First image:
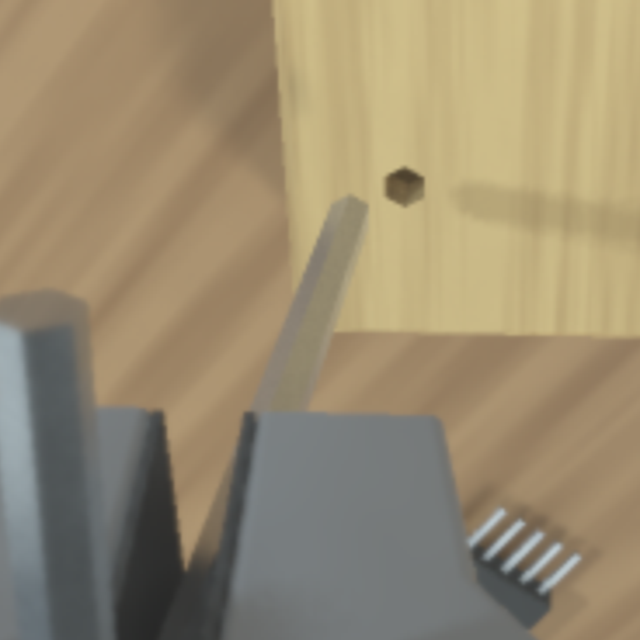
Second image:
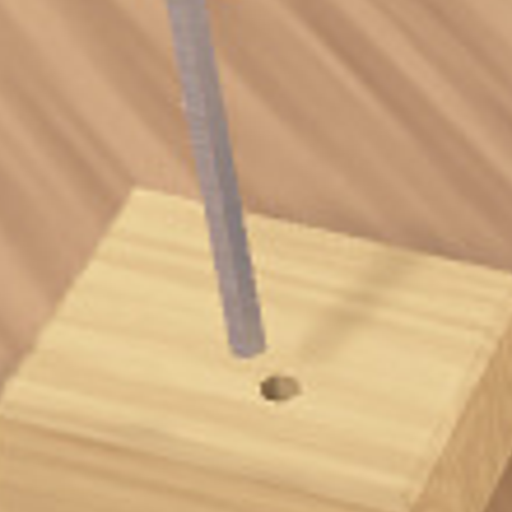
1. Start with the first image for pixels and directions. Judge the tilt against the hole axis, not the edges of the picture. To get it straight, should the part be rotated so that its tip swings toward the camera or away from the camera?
Toward the camera
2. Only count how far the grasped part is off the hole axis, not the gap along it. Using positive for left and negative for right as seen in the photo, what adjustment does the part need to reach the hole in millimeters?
-4.0 mm
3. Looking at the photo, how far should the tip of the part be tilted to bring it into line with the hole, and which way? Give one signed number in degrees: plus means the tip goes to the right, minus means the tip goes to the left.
-3°
